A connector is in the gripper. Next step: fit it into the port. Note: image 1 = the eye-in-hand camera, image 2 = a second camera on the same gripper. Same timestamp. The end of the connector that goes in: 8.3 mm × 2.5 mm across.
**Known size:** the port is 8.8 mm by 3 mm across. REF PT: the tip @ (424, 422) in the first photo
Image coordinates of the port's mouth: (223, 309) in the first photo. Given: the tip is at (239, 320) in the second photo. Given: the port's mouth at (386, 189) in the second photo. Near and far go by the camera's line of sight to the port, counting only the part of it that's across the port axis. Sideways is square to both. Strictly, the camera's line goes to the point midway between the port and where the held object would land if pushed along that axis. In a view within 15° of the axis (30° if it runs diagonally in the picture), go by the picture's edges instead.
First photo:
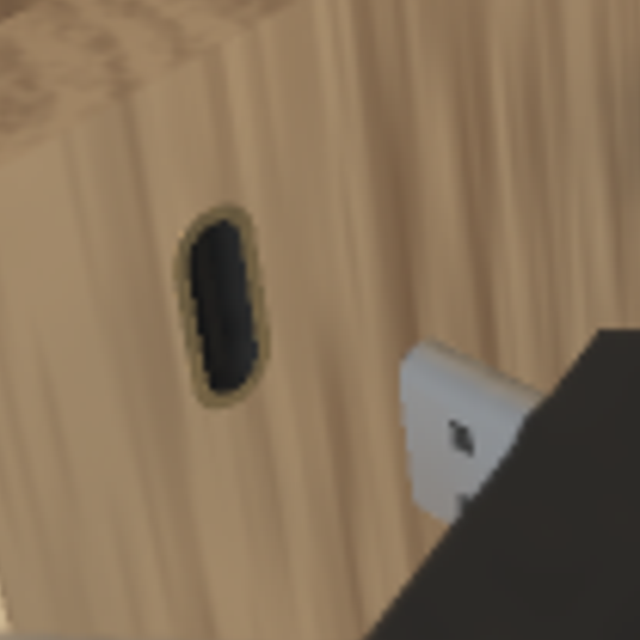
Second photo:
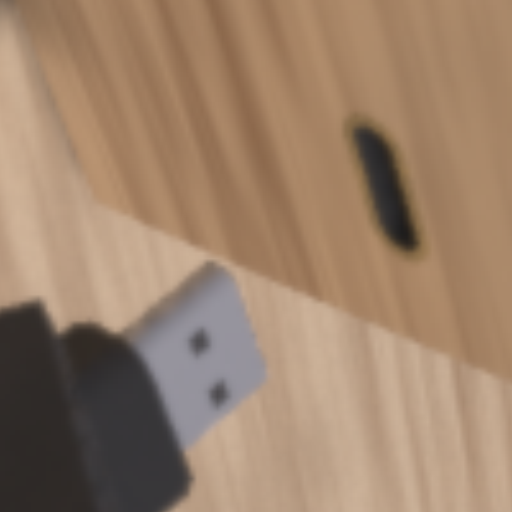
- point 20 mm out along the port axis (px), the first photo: (595, 513)
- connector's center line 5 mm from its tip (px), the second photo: (168, 380)
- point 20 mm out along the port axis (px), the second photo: (116, 424)
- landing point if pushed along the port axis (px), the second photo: (386, 189)
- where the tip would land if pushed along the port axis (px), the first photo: (223, 309)
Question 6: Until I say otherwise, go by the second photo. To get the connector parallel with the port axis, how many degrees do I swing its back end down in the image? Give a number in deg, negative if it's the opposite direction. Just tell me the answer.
+0.1
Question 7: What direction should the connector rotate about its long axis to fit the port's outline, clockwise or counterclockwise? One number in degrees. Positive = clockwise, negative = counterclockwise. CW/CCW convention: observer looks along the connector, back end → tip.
0.0
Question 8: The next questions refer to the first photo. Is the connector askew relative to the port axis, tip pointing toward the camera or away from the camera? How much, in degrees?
0.1° toward
